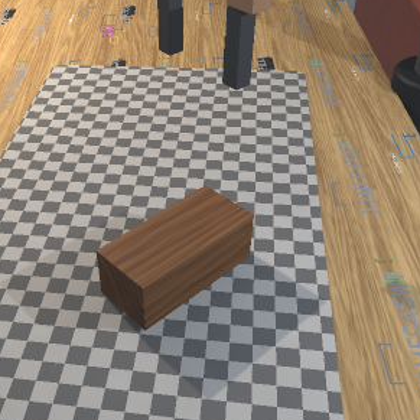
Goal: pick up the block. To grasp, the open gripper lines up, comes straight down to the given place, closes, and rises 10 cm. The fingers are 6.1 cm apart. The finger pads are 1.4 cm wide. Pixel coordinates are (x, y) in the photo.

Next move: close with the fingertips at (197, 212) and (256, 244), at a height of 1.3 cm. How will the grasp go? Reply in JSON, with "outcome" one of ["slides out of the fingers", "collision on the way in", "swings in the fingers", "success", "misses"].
{"outcome": "success"}
